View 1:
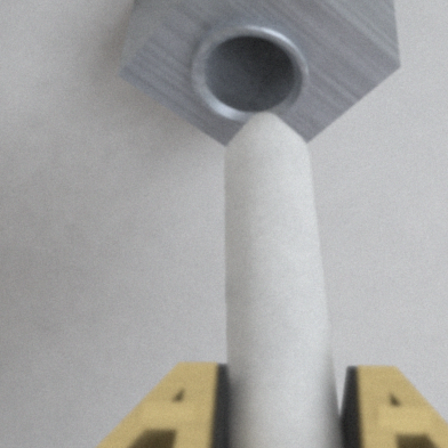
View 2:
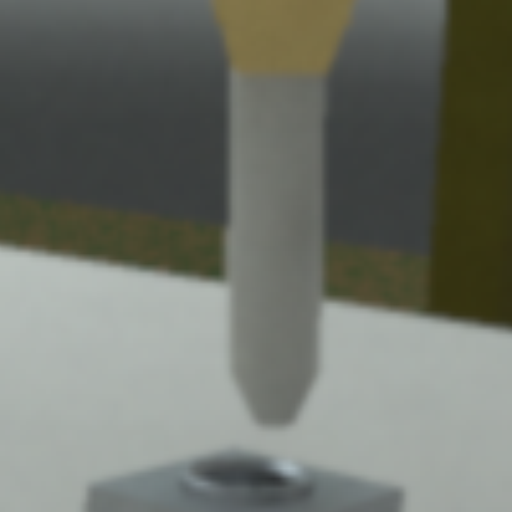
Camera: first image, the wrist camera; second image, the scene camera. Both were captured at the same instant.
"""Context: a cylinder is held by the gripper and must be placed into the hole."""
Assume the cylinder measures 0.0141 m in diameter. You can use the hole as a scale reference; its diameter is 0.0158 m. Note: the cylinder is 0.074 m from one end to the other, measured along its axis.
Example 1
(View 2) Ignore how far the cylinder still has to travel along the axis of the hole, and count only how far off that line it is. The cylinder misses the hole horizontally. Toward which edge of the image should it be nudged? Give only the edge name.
left

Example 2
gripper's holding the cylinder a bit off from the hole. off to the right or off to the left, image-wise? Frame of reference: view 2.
to the right

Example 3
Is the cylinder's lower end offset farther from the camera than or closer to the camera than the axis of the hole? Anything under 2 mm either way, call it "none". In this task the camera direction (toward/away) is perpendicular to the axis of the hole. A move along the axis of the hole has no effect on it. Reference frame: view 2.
farther

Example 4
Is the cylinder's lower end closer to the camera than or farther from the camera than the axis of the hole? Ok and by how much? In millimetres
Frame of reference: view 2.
3.0 mm farther

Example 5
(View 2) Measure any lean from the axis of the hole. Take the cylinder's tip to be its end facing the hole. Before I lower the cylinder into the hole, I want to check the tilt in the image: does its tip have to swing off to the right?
No

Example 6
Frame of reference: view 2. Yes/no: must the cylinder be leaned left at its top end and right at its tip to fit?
no

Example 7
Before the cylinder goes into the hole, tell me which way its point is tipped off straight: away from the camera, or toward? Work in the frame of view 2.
Toward
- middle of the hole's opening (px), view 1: (249, 80)
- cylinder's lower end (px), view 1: (264, 126)
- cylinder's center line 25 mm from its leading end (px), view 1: (271, 231)
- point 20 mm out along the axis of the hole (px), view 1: (243, 160)
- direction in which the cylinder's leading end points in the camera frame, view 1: [-0.06, -0.80, 0.60]
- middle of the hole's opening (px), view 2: (247, 472)
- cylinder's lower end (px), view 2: (274, 423)
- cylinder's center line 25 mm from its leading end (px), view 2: (275, 260)
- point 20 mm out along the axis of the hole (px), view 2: (252, 344)
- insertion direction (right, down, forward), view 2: [-0.03, 0.94, 0.34]
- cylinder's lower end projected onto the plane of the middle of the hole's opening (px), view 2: (272, 468)
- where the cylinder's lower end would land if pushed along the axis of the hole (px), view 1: (265, 99)

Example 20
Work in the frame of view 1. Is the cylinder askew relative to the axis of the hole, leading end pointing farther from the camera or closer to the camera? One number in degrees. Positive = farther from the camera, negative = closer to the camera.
2

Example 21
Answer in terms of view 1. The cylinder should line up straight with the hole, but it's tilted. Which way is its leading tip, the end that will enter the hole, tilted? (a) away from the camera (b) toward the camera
a
